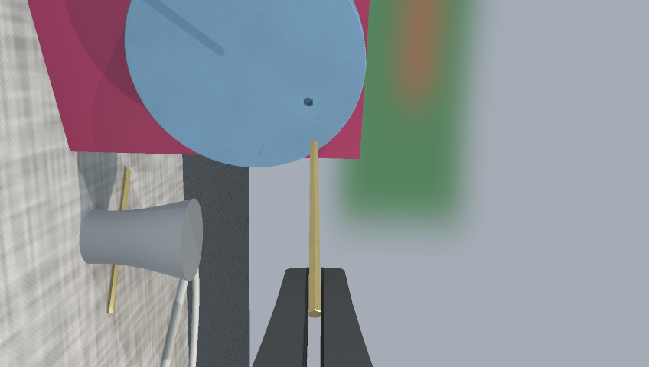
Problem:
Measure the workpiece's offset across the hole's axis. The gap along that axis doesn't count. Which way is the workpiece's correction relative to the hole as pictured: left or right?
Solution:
Left
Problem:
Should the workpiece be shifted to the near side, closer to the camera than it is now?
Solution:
Yes
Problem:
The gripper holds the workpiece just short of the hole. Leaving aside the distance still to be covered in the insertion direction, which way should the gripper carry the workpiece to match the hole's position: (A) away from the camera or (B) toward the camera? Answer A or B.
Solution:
B
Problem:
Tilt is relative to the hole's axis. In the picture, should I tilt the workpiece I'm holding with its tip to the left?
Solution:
No
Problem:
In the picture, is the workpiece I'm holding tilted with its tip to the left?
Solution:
Yes
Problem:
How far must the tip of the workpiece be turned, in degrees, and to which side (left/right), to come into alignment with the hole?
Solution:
3 degrees, right
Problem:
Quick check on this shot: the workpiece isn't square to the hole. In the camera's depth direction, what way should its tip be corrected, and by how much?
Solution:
Away from the camera, 4°
